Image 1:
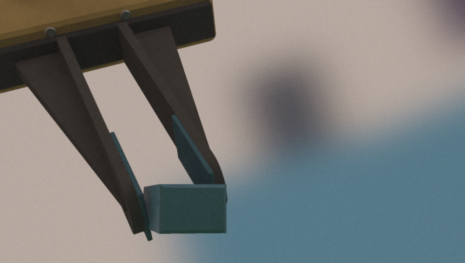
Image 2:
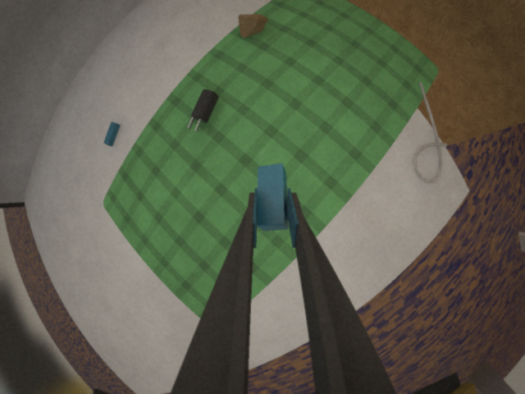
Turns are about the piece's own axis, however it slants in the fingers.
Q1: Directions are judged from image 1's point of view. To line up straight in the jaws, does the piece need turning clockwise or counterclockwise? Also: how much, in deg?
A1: counterclockwise, 17°
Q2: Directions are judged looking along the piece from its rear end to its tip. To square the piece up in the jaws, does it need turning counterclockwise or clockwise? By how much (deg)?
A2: clockwise, 17°
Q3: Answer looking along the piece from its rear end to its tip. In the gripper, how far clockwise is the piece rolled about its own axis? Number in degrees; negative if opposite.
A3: -17
